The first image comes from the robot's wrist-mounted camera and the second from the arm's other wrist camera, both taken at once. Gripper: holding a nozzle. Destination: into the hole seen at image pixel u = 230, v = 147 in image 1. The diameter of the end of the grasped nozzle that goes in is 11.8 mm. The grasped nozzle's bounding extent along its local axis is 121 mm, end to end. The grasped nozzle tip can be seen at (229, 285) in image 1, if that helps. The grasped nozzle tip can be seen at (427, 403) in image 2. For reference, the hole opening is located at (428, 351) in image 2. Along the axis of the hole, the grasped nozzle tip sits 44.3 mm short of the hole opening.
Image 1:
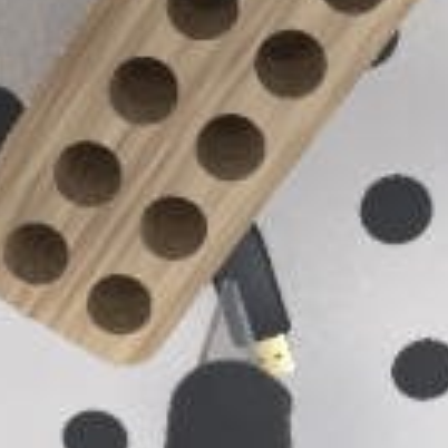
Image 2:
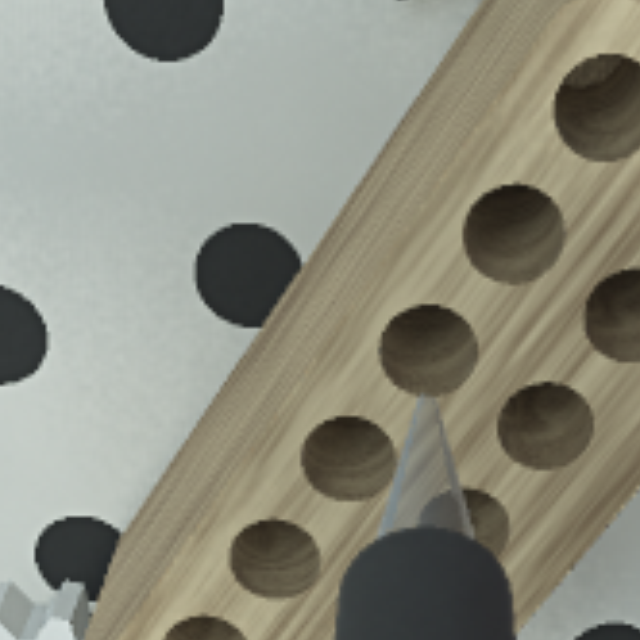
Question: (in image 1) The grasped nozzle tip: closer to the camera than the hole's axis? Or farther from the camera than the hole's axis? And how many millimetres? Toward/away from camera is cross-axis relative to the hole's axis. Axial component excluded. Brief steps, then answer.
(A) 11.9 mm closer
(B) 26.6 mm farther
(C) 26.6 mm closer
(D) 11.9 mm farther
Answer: Image 1: tip at (229, 285), hole at (230, 147)
Image 2: tip at (427, 403), hole at (428, 351)
Let g be the gap along the axis, d the offset away from image 1's camera, and s the offset to the right in image 1
s ≈ 0.1 mm
In image 1 it looks 23.0 mm out along the axis: 0.26 g + 0.97 d = 23.0
In image 2 it looks 5.9 mm out along the axis: 0.38 g - 0.92 d = 5.9
Solving: g = 44.2 mm, d = 11.9 mm
=> D
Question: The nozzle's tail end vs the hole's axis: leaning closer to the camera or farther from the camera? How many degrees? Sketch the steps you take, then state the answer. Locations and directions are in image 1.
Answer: If it were straight, the nozzle would be seen about 22° from end-on
It's seen about 22° from end-on
Its tail end leans 22 - 22 = 0°
=> 0°
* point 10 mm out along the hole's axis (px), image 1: (230, 161)
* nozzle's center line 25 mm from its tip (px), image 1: (229, 350)
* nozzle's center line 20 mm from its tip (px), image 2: (426, 482)
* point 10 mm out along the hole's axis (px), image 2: (428, 379)
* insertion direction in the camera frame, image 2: [-0.01, -0.50, 0.86]
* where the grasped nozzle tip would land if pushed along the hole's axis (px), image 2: (428, 272)
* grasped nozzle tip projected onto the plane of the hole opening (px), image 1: (230, 203)
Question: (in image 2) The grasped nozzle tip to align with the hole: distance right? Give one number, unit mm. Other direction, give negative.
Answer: +0.1
